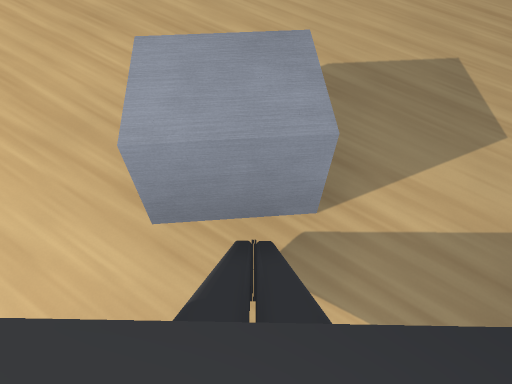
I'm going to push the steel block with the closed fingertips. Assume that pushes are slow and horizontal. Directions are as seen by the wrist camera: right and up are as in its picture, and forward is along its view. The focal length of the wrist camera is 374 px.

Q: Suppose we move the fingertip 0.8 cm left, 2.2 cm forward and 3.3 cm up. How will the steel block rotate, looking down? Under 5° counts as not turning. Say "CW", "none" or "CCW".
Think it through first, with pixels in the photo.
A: The push goes from (253, 256) to (236, 176).
In the photo, it goes mostly up.
The center of mass is at (229, 128). Projected to the push's height, it's at (231, 152).
The push's line passes through the center of mass.
Pushing up, through the center of mass, slides it with almost no turn.
Answer: none
